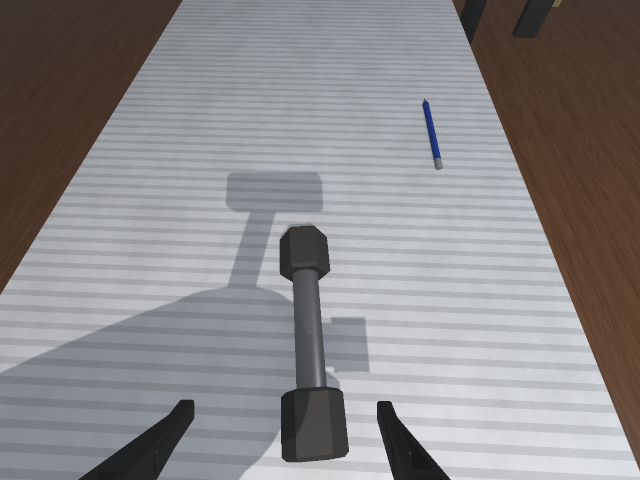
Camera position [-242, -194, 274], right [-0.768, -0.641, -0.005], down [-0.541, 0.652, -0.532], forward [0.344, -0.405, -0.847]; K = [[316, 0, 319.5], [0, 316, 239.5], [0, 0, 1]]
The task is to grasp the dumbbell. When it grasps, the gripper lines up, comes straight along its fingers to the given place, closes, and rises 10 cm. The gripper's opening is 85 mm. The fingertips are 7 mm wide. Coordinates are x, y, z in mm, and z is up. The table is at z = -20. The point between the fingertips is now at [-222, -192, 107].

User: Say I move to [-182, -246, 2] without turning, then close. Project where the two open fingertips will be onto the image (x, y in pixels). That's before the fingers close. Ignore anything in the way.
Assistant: [257, 330] and [356, 331]

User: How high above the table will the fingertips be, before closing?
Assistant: 22 mm

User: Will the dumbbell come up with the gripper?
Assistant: Yes.

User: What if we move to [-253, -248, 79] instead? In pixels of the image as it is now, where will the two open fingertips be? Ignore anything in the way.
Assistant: [321, 368] and [469, 369]

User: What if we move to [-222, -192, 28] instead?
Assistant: [234, 418] and [359, 419]

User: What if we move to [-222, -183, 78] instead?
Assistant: [198, 428] and [358, 429]

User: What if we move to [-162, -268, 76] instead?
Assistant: [241, 259] and [361, 260]

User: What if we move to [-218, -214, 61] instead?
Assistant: [243, 380] and [380, 381]

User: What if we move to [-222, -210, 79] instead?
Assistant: [237, 385] and [387, 386]

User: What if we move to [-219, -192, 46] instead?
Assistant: [225, 414] and [359, 415]

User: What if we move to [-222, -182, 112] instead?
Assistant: [172, 427] and [365, 429]
